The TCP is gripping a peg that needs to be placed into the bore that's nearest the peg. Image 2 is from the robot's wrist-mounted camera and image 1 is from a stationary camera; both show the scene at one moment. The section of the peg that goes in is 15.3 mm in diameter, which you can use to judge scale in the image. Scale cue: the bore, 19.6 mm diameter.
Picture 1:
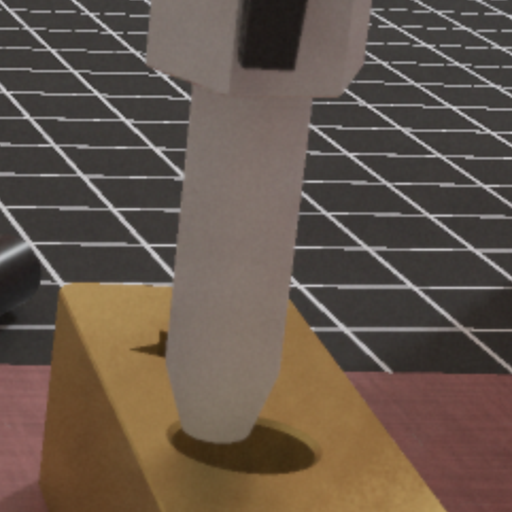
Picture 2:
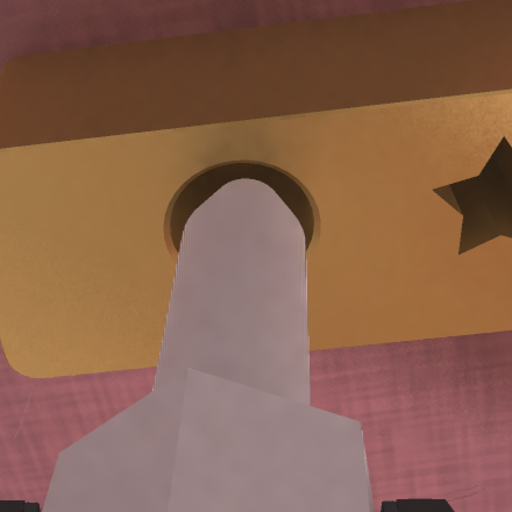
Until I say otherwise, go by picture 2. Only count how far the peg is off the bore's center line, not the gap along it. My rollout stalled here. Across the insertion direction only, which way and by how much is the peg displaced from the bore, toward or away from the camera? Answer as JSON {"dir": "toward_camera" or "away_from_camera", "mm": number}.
{"dir": "toward_camera", "mm": 4.0}

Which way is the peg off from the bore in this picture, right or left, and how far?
Right, 0.7 mm

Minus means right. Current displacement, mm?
-0.7 mm

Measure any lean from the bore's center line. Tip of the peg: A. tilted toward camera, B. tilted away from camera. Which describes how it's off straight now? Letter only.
B

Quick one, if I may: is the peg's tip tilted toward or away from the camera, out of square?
Away

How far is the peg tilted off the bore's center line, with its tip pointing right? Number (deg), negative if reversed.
4

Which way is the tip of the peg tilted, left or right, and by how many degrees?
Right, 4 degrees
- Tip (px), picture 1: (215, 427)
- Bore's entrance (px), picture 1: (244, 442)
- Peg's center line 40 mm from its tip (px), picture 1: (246, 148)
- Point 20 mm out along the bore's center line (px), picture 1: (263, 303)
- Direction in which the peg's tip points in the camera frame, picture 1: [-0.07, 0.91, 0.40]
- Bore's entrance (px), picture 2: (242, 229)
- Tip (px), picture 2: (246, 210)
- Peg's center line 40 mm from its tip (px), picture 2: (230, 413)
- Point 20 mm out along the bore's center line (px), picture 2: (246, 319)
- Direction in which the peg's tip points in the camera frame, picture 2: [0.06, -0.49, 0.87]
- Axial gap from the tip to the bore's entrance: 1.7 mm
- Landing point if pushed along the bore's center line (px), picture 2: (245, 203)
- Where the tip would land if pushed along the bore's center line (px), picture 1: (214, 439)

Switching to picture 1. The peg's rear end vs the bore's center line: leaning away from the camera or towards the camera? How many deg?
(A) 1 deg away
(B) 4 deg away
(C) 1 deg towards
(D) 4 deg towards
D
